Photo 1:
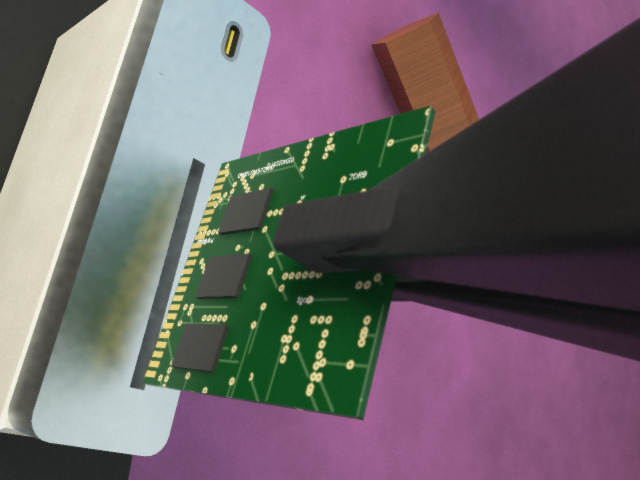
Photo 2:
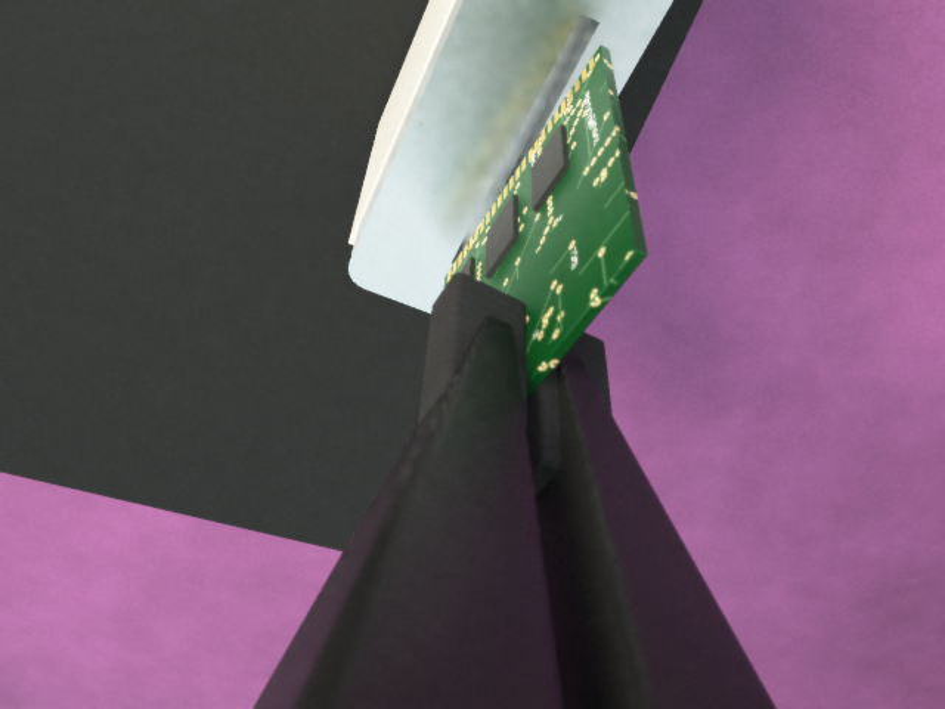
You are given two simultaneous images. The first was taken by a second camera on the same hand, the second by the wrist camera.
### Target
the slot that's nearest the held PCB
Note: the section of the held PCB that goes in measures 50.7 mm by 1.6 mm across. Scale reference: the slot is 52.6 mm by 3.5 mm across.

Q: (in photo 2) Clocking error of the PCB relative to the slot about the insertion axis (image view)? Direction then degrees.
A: CW 6 deg
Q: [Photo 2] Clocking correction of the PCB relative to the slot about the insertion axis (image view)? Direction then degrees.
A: CCW 6 deg
